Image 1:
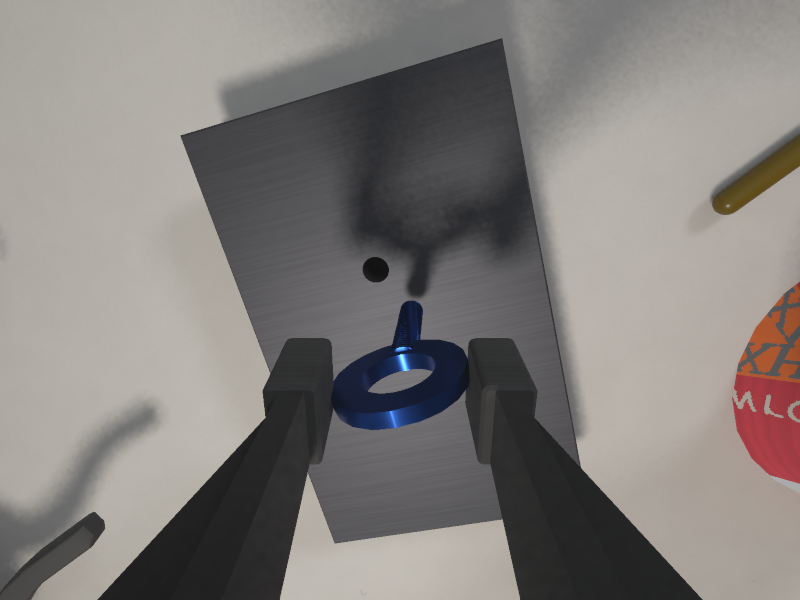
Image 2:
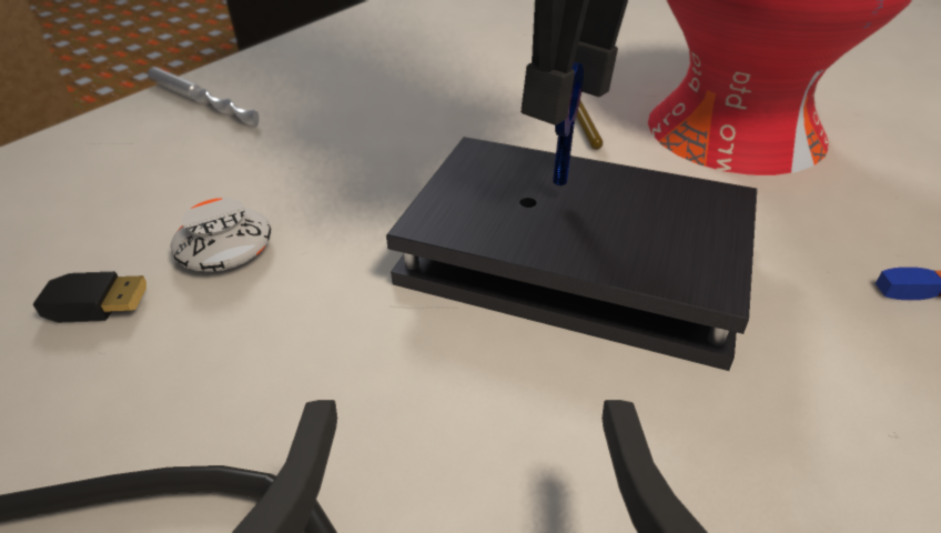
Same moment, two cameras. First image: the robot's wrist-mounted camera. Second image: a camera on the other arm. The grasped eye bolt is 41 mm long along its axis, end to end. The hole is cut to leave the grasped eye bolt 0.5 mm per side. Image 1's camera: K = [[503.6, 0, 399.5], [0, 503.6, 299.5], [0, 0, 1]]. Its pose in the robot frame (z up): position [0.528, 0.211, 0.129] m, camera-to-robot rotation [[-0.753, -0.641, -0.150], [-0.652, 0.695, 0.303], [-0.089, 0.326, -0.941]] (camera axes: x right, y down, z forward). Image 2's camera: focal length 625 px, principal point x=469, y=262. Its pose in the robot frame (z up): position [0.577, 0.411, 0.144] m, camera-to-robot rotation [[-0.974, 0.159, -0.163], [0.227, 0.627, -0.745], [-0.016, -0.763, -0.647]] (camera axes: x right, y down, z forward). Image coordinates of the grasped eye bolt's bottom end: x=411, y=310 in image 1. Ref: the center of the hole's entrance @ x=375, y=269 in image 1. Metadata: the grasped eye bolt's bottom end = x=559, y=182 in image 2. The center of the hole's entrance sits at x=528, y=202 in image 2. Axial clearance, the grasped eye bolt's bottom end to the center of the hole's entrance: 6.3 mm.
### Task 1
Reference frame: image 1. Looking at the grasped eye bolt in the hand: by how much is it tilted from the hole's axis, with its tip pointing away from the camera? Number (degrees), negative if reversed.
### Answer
-1
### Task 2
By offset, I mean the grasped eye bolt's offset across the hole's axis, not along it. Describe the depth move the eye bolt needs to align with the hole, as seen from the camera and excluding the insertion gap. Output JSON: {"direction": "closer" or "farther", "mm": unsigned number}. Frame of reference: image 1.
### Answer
{"direction": "closer", "mm": 4}
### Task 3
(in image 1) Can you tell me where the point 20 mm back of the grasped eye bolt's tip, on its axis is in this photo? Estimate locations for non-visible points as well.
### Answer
x=404, y=352
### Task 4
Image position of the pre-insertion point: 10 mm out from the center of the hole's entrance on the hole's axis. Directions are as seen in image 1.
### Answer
x=369, y=283
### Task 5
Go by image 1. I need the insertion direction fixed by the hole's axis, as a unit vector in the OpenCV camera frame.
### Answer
[0.09, -0.33, 0.94]
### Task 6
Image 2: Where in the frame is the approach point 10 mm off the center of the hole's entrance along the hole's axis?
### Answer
x=529, y=177
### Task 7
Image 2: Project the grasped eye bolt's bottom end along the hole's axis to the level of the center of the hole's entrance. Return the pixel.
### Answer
x=558, y=197
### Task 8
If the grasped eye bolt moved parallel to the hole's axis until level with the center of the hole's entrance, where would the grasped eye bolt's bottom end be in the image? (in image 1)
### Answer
x=413, y=300
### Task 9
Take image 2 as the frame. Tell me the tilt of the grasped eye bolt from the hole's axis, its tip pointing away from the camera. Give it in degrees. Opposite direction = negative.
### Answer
0
